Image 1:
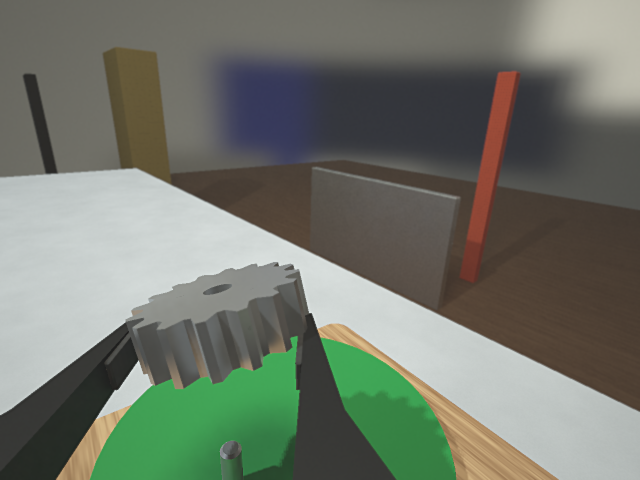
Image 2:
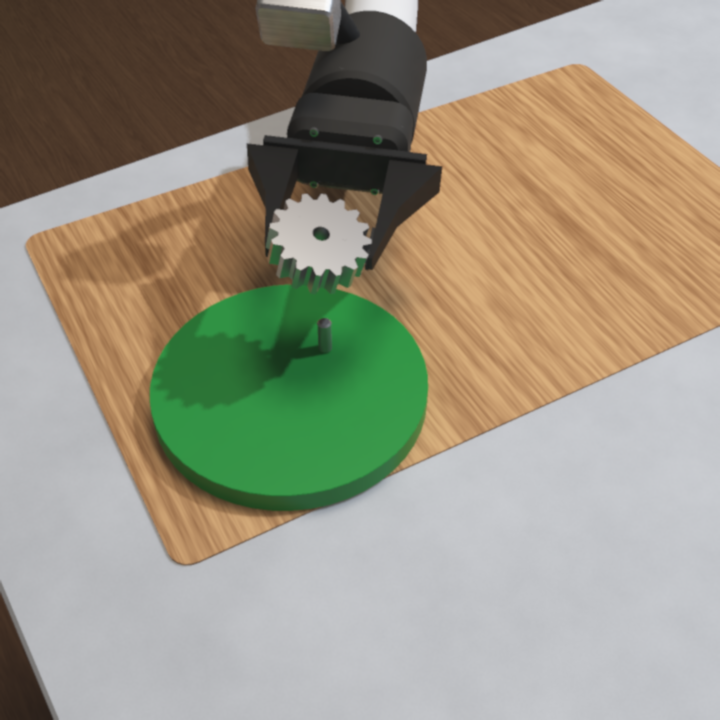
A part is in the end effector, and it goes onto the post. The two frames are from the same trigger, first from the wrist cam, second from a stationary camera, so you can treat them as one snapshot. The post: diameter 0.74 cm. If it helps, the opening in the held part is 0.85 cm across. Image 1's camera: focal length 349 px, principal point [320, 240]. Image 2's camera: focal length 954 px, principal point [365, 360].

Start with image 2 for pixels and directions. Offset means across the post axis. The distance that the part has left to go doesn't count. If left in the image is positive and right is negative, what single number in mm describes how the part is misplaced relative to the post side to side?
+3 mm

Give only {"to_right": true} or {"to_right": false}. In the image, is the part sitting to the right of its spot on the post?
{"to_right": false}

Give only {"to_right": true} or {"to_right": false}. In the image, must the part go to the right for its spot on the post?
{"to_right": true}

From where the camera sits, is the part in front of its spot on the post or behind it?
behind

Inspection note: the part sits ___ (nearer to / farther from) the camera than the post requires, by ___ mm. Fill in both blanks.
Farther from, 1 mm

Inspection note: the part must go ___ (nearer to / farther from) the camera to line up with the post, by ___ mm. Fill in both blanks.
Nearer to, 1 mm

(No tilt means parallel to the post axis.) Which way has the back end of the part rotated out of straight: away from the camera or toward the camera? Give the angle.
Toward the camera, 12°

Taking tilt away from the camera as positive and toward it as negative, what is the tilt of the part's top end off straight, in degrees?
-12°

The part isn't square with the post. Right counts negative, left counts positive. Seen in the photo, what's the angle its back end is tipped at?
-11°

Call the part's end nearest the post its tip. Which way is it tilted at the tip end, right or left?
left

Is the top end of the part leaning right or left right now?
Right
